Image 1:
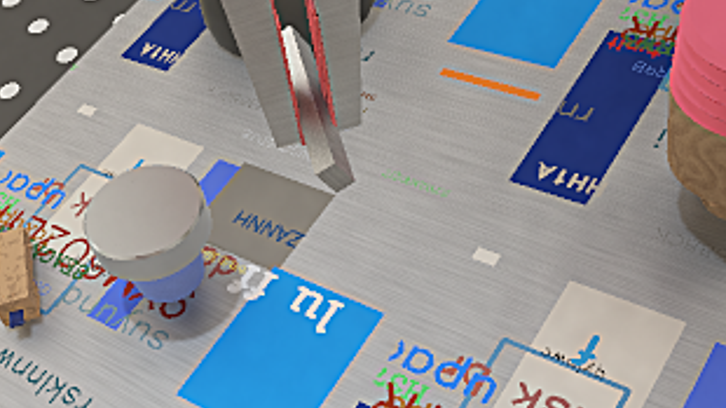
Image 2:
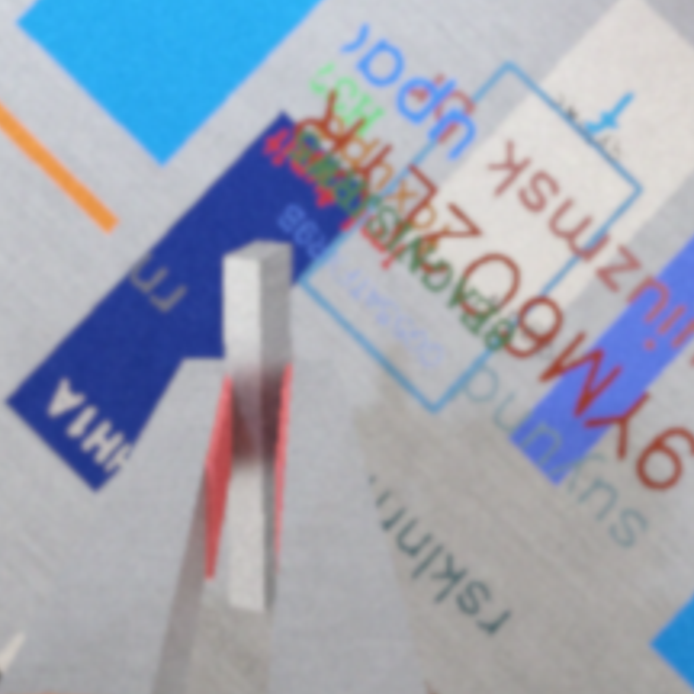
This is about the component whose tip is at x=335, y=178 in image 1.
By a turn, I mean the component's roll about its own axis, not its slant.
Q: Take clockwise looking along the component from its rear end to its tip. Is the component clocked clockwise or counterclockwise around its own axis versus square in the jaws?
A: Clockwise
